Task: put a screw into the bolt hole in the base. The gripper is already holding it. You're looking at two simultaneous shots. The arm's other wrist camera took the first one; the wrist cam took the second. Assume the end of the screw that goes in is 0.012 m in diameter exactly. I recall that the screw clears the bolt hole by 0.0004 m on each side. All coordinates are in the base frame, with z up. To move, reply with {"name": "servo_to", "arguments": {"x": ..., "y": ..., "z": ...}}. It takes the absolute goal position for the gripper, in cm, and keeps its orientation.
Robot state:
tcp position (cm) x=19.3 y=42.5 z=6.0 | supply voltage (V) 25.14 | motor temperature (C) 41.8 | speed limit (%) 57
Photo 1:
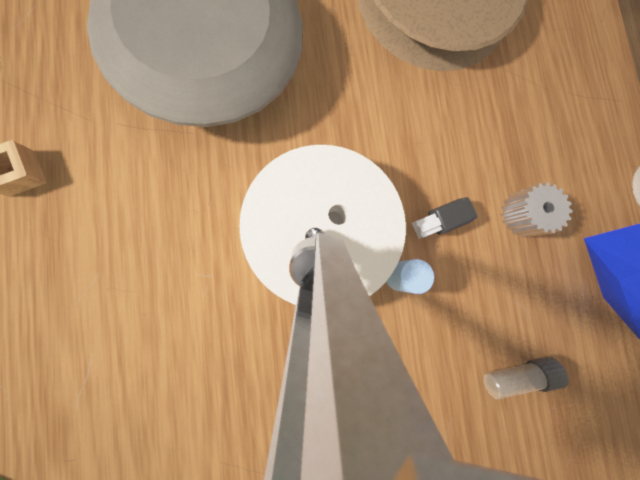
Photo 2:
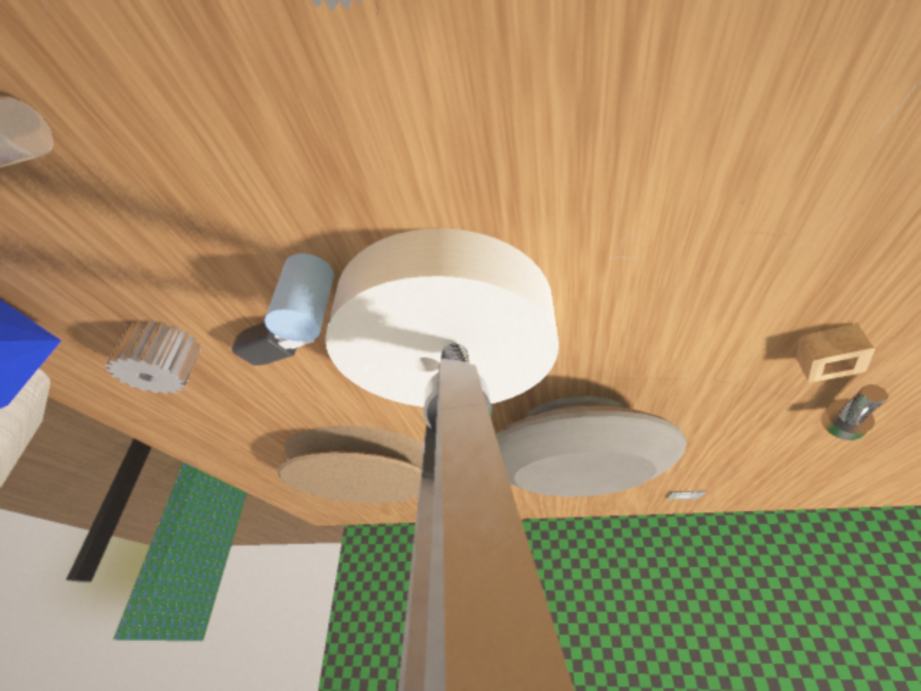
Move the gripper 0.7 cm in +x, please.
{"name": "servo_to", "arguments": {"x": 20.0, "y": 42.5, "z": 6.0}}

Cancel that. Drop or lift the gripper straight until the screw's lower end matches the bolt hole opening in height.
{"name": "servo_to", "arguments": {"x": 19.3, "y": 42.5, "z": 5.5}}
